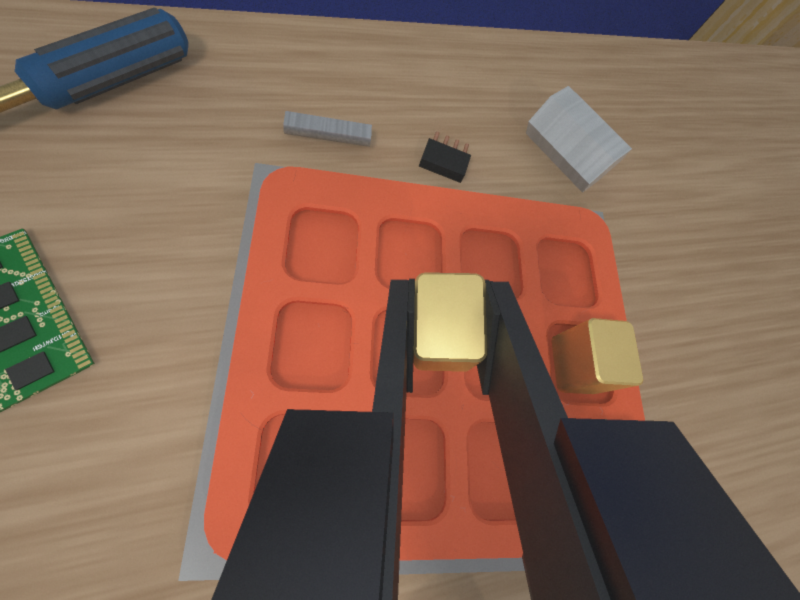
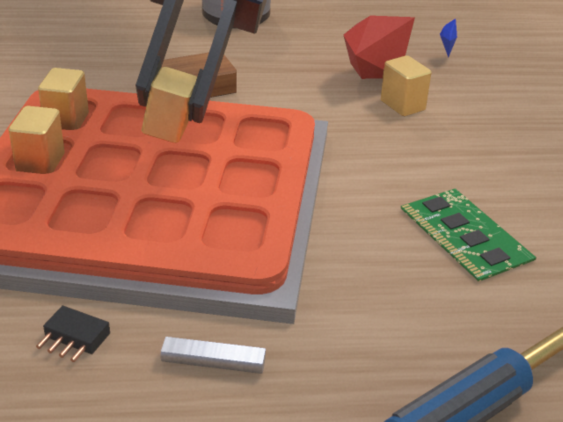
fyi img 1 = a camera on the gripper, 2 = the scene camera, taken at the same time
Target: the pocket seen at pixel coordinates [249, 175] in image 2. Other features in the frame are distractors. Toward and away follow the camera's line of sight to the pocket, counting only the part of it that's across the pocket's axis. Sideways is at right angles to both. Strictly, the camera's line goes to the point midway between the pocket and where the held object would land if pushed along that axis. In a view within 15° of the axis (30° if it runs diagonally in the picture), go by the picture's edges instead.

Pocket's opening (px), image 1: [312, 343]
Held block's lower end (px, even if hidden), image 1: [443, 333]
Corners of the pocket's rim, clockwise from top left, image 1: [279, 297], [353, 304], [347, 390], [267, 386]
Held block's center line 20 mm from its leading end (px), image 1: [449, 318]
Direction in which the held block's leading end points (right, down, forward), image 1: [0.04, 0.26, 0.96]
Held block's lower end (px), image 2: [164, 128]
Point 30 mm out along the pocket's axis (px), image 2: [250, 118]
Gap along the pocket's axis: 20.9 mm
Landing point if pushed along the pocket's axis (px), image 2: [166, 167]
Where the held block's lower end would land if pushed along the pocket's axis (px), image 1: [425, 350]

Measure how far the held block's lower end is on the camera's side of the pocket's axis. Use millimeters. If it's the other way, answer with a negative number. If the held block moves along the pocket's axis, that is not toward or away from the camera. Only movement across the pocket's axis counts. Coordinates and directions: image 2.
-7.5

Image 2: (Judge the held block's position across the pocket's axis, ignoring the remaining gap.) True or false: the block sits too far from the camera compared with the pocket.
True

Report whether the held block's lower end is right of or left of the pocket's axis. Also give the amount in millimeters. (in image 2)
Left, 37.5 mm

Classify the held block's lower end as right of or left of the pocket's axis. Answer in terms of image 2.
Left

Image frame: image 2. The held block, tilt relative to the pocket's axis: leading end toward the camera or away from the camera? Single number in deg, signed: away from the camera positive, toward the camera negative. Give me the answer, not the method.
-2

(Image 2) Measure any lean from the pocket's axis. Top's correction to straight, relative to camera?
2° toward the camera.

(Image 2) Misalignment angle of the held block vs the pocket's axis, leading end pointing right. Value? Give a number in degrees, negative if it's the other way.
-14

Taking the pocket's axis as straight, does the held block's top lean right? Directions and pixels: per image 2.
Yes
